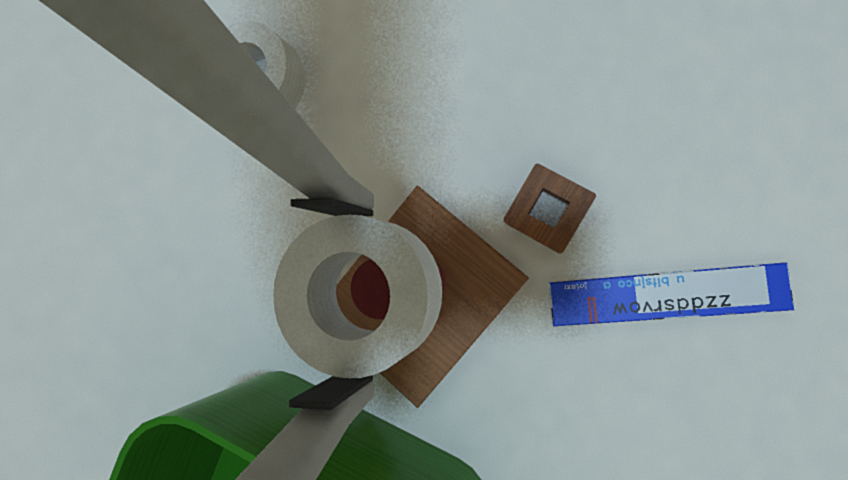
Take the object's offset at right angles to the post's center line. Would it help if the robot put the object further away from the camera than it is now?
Yes
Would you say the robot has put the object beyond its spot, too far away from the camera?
No
